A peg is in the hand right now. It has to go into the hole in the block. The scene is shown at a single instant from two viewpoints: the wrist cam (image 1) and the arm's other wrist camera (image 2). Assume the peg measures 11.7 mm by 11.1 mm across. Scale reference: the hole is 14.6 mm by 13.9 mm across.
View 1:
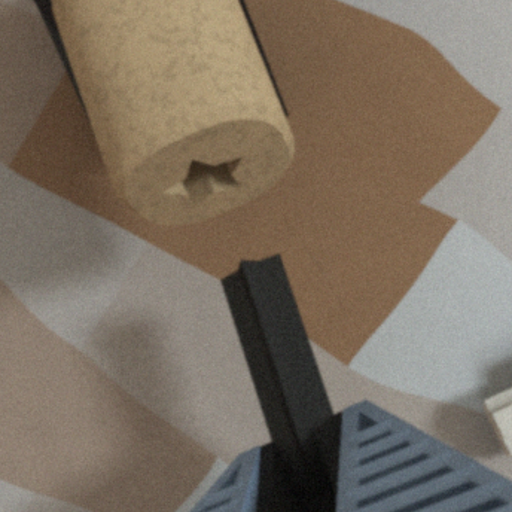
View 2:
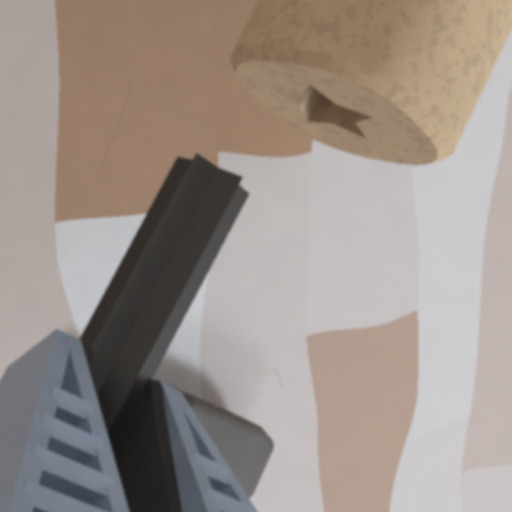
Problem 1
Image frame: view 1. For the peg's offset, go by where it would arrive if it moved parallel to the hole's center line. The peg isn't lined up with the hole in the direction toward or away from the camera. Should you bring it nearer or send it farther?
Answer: Nearer

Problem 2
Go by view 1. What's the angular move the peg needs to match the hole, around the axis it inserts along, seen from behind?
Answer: 7 degrees clockwise

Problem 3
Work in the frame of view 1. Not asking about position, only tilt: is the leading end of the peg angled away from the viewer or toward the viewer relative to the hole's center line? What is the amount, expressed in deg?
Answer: 0°
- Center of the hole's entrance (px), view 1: (206, 181)
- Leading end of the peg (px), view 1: (253, 269)
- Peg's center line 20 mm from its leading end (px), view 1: (287, 374)
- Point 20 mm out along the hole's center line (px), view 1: (246, 289)
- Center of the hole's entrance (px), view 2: (325, 110)
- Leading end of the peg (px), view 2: (215, 172)
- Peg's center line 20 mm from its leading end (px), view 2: (149, 296)
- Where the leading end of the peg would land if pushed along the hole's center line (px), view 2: (250, 101)
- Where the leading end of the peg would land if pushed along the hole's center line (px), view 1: (232, 213)

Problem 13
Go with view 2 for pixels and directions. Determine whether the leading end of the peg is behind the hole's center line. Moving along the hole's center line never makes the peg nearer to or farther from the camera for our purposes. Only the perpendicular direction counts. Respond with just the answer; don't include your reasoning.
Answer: Yes

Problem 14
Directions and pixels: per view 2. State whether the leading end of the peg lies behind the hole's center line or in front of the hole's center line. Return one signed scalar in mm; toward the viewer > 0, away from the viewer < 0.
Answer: -10

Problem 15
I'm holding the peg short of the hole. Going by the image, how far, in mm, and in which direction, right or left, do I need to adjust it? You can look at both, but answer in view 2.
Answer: 10 mm, right
